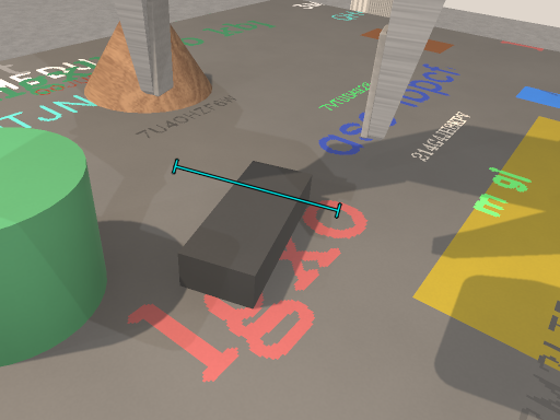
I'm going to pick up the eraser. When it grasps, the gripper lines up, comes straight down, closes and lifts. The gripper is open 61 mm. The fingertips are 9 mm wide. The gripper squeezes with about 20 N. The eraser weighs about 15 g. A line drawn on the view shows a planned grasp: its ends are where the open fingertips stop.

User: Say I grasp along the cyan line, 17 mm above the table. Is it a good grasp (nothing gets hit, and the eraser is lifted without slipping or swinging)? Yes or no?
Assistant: No
